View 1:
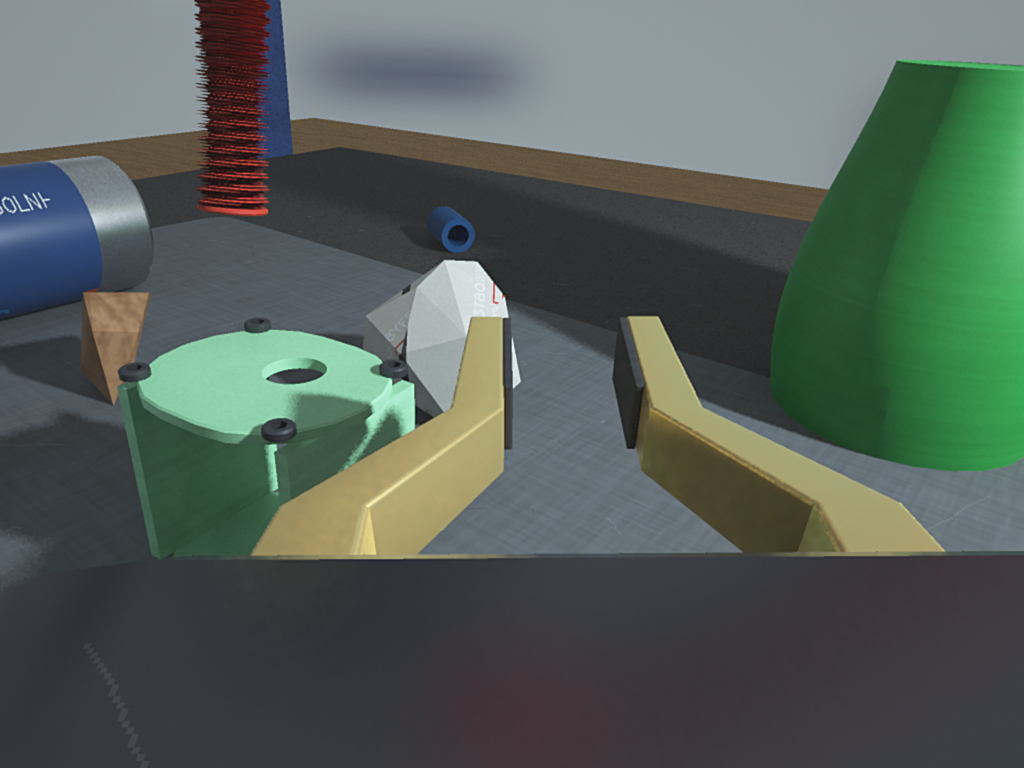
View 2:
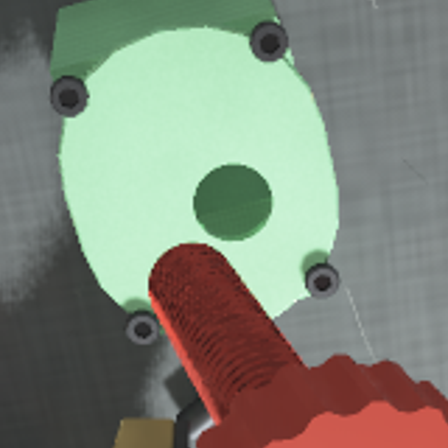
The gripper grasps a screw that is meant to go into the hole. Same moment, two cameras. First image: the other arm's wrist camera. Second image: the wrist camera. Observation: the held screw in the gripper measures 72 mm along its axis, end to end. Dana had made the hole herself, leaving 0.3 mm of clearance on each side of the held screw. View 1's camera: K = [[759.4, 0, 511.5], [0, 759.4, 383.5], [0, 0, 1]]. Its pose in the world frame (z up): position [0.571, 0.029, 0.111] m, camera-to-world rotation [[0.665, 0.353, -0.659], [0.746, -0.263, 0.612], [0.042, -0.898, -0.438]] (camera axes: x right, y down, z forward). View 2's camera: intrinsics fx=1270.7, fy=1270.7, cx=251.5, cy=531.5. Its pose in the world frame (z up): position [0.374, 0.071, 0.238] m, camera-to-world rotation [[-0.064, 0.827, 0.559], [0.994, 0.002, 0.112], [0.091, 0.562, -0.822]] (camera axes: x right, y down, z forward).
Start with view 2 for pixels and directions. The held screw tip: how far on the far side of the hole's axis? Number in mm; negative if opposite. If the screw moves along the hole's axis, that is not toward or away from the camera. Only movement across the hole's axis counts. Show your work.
View 2: tip at x=189, y=283, hole at x=233, y=203
View 1: tip at x=233, y=211, hole at x=294, y=370
Let g be the gap along the axis, d the offset away from view 2's camera, and s the offset to the right in view 2
s ≈ -8.2 mm
In view 2 it looks 8.9 mm out along the axis: 0.35 g + 0.94 d + 0.05 s = 8.9
In view 1 it looks 28.2 mm out along the axis: 0.91 g - 0.33 d + 0.25 s = 28.2
Solving: g = 32.5 mm, d = -2.2 mm
Answer: -2.2

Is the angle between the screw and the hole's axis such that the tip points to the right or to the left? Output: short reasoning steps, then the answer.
Tip at x=189, y=283
30 mm back along its center line: x=244, y=369
If it were straight, that would be at x=202, y=388
The difference has a component of 43.9 px to the right
At about 8.71 px/mm, that's 43.9 / 8.71 = 5.0 mm
Its back end leans asin(5.0 / 30) = 10° that way, so its tip points to the left
Answer: Left
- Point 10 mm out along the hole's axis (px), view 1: x=290, y=323
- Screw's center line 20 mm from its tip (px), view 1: x=233, y=88
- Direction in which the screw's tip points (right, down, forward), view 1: [-0.11, 0.95, 0.29]
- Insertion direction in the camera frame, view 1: [-0.04, 0.90, 0.44]
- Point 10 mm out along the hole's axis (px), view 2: x=238, y=226
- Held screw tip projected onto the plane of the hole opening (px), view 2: x=178, y=199
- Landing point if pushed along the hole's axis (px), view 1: x=253, y=381
